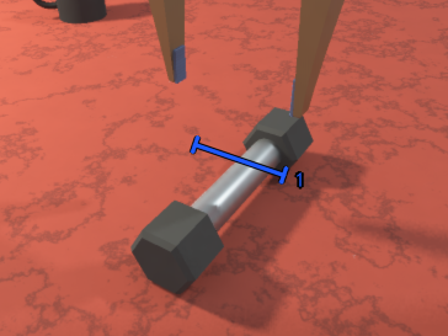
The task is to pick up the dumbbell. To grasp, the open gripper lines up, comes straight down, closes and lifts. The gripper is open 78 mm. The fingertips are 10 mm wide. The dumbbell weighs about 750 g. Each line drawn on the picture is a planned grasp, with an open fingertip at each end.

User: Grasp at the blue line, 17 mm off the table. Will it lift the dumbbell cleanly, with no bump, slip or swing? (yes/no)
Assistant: no
